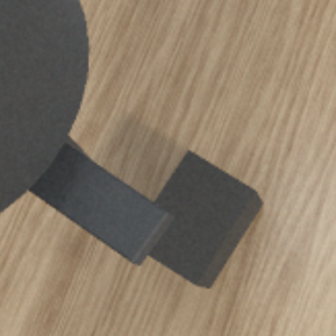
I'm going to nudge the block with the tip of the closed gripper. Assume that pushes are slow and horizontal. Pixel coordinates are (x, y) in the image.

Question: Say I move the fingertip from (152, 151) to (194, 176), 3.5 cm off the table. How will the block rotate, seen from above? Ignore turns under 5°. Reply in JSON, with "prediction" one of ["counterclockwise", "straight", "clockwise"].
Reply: {"prediction": "clockwise"}
